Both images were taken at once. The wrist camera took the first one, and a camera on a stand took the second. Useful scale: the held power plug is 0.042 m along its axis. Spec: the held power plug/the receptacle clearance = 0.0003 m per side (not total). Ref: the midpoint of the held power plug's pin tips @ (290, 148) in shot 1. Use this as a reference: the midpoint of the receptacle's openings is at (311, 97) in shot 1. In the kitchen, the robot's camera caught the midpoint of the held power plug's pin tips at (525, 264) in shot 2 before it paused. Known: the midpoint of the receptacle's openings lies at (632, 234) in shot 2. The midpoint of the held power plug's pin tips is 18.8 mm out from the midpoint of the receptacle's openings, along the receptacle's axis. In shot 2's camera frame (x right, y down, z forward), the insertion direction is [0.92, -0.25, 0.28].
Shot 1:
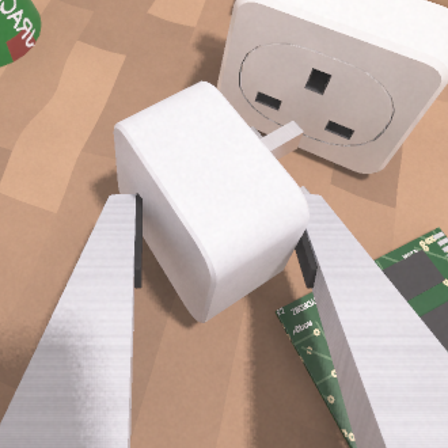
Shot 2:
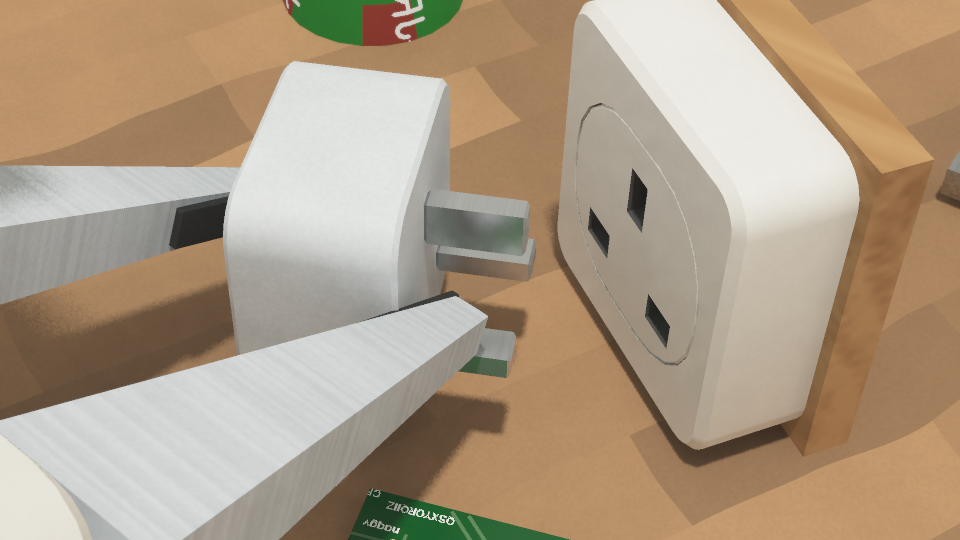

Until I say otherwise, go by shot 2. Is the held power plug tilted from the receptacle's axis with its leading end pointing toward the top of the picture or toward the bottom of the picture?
Down
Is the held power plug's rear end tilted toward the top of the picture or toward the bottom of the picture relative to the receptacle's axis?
Up
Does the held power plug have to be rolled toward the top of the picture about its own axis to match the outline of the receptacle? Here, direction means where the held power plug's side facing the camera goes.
No
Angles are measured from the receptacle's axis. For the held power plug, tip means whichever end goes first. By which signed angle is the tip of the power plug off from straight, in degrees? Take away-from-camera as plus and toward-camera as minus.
-23°
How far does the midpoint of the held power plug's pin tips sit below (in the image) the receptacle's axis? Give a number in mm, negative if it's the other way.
0.0
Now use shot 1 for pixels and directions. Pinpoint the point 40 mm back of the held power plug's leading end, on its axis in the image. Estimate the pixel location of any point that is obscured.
(163, 222)
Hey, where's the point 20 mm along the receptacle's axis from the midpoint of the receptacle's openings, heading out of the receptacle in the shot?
(289, 152)
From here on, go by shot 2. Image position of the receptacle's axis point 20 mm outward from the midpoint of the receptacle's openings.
(518, 266)
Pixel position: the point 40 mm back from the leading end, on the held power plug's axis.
(280, 231)
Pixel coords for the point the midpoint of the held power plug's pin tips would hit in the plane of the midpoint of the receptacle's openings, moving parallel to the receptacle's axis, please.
(632, 234)
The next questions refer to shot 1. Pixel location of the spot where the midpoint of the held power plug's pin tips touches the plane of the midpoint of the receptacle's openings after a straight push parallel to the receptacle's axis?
(311, 97)
